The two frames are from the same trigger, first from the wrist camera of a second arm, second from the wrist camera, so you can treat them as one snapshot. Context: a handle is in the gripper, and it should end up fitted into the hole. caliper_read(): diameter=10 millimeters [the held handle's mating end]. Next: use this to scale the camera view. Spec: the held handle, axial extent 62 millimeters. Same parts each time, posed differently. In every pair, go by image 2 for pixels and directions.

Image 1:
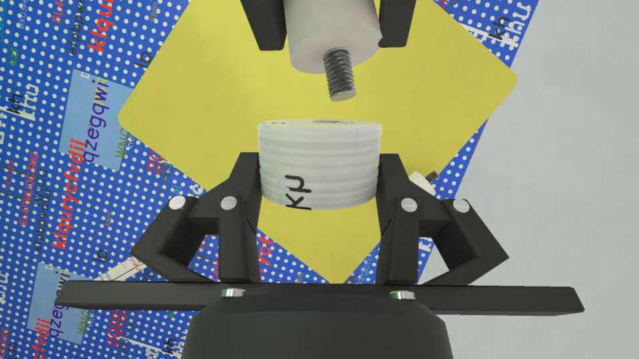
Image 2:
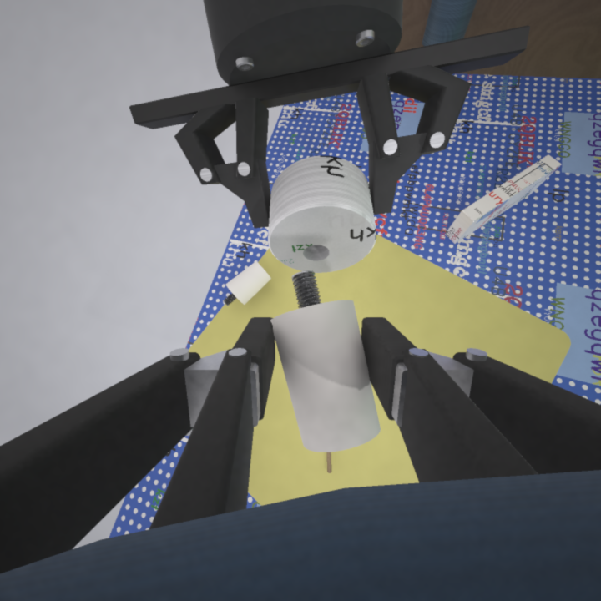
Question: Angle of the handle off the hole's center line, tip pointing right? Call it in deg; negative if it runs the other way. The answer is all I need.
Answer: -12
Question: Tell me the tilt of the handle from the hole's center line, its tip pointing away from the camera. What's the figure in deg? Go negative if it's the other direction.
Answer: -15
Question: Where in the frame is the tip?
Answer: (302, 274)
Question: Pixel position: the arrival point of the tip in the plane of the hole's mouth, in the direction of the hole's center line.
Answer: (302, 257)
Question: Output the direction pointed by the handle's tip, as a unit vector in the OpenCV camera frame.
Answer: [-0.22, -0.96, 0.19]
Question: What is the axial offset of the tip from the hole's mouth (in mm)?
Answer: 8.6 mm

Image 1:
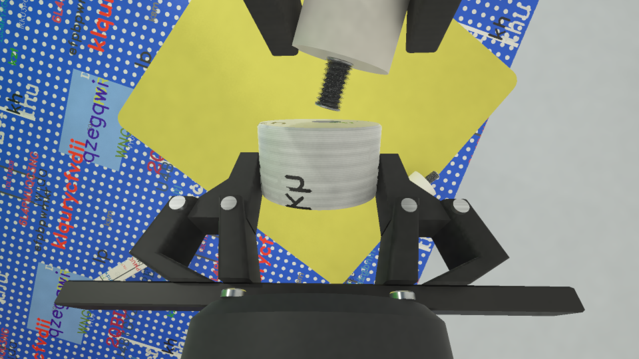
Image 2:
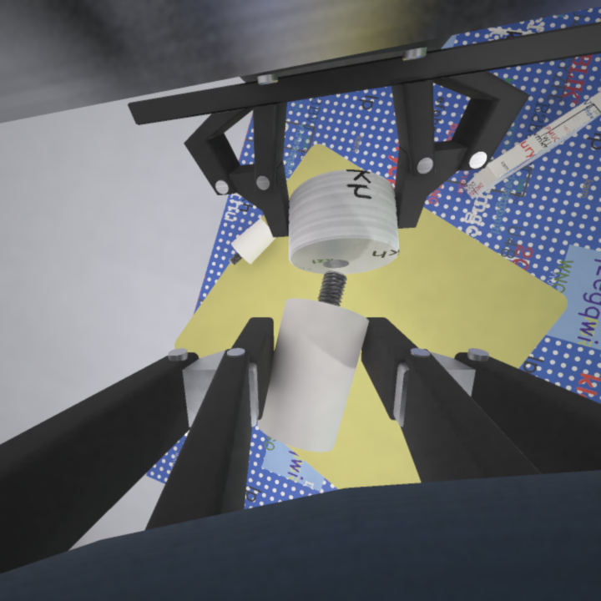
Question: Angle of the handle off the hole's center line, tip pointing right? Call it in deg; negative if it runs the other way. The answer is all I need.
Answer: 15
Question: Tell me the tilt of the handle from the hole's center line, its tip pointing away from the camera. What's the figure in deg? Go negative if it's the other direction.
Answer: 4
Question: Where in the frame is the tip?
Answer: (335, 275)
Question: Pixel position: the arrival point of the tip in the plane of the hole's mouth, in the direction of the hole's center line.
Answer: (335, 264)
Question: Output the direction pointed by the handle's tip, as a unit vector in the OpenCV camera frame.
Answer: [0.26, -0.94, 0.20]
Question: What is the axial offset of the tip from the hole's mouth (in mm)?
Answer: 4.9 mm

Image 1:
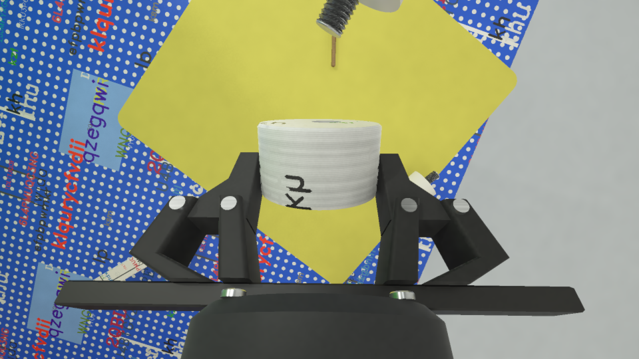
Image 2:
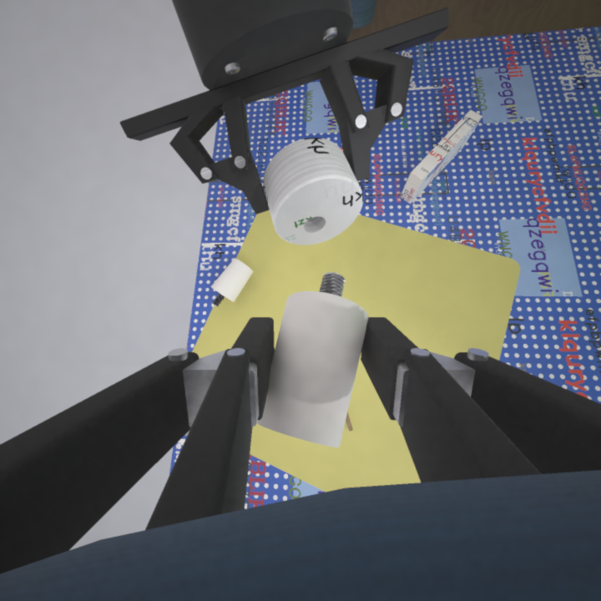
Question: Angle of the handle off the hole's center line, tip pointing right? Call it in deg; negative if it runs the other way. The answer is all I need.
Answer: 28
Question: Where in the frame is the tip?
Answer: (334, 277)
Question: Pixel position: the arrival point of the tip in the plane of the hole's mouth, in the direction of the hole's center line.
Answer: (314, 225)
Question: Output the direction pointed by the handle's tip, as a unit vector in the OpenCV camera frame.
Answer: [0.25, -0.89, 0.39]
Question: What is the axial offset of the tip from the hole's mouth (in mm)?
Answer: 29.7 mm

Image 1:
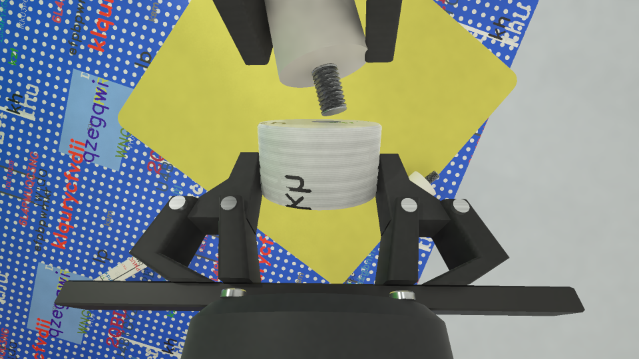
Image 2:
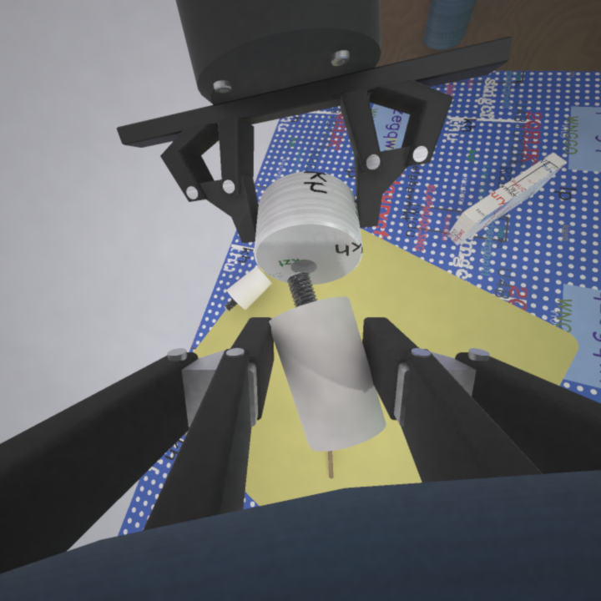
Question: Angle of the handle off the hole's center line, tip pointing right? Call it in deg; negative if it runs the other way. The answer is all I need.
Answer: -17
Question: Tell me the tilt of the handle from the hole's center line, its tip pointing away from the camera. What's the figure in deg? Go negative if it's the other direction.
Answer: -11
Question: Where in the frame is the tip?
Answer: (297, 276)
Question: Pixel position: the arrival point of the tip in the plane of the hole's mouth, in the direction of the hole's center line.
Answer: (297, 269)
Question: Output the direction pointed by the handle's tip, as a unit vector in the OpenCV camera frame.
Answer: [-0.29, -0.93, 0.23]
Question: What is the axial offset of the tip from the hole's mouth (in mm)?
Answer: 3.3 mm

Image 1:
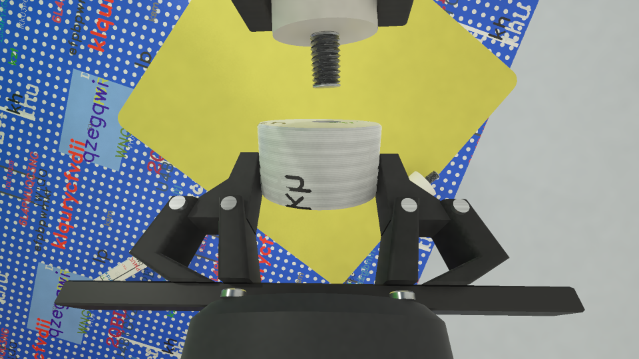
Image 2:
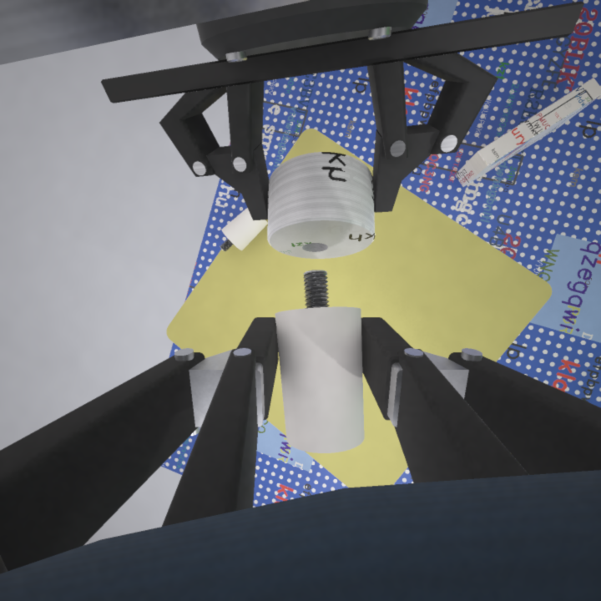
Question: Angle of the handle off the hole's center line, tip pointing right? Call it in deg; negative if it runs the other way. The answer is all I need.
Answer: -3
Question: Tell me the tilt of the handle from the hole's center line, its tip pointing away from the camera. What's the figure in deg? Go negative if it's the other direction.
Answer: 0
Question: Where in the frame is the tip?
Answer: (315, 272)
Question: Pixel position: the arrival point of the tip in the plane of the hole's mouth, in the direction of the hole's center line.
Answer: (315, 245)
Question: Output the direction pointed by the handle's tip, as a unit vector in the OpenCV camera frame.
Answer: [-0.05, -0.99, 0.14]
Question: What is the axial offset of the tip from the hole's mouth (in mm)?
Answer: 11.7 mm
